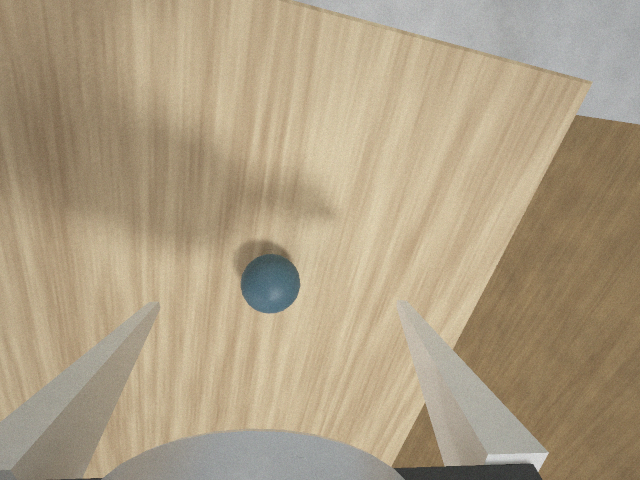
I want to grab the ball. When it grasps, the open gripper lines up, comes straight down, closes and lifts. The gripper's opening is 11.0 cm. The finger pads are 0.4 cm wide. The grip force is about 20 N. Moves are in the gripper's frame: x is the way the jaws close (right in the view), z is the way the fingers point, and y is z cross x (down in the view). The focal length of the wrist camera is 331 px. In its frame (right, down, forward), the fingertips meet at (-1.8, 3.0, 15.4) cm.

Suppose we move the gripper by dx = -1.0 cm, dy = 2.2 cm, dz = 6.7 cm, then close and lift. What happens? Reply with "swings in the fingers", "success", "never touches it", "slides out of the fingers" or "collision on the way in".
success

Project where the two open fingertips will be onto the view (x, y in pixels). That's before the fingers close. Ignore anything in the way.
(189, 268) and (352, 268)

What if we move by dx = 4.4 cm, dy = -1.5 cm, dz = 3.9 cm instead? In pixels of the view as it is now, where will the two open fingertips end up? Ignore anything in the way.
(264, 237) and (459, 238)

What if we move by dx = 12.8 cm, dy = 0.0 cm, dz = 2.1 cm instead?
(420, 278) and (616, 277)
